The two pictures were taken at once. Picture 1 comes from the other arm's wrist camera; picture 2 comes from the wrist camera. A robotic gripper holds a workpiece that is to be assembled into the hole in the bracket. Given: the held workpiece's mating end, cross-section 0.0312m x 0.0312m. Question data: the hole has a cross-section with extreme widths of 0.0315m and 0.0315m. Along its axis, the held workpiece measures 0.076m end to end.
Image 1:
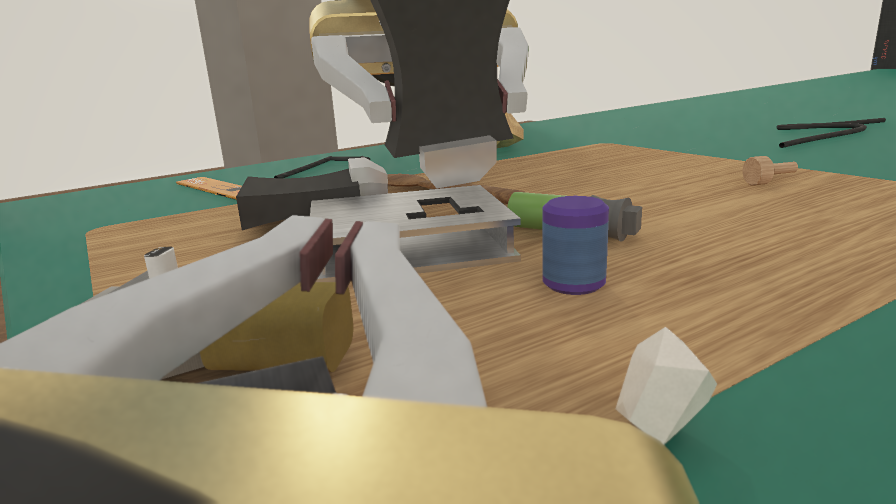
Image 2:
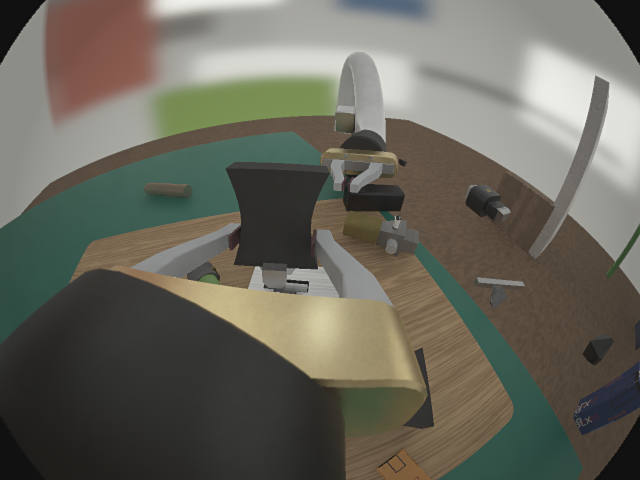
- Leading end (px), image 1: [451, 176]
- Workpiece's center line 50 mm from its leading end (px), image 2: [276, 210]
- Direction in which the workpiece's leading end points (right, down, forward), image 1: [0.05, 0.86, 0.51]
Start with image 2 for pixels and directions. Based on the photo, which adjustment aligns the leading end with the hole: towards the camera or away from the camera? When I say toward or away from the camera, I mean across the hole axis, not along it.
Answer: Towards
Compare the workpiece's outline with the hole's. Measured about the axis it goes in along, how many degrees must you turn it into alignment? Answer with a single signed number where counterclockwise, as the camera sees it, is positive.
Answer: -7 degrees
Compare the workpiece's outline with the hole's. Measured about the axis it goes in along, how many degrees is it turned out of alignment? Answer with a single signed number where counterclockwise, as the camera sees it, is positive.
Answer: +7 degrees
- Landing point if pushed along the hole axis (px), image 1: [452, 208]
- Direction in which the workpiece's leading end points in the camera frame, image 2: [-0.10, 0.86, 0.50]
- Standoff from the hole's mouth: 0.0144 m
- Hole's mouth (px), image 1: [439, 206]
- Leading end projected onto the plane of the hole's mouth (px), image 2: [278, 291]
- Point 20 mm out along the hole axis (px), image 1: [437, 163]
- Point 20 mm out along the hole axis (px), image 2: [281, 279]
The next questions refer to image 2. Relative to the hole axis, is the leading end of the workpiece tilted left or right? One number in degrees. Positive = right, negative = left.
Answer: -5
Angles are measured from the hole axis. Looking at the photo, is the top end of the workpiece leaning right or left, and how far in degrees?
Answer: Right, 5°
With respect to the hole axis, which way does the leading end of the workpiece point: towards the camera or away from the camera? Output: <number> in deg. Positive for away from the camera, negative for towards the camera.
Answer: -10
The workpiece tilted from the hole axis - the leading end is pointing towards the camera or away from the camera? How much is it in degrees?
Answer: Towards, 10°
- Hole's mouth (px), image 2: [283, 297]
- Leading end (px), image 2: [276, 278]
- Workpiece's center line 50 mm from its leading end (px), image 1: [444, 60]
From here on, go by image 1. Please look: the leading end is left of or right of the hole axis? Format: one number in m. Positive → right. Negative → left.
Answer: 0.0057
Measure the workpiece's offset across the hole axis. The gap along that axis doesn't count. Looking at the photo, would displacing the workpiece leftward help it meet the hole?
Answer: Yes
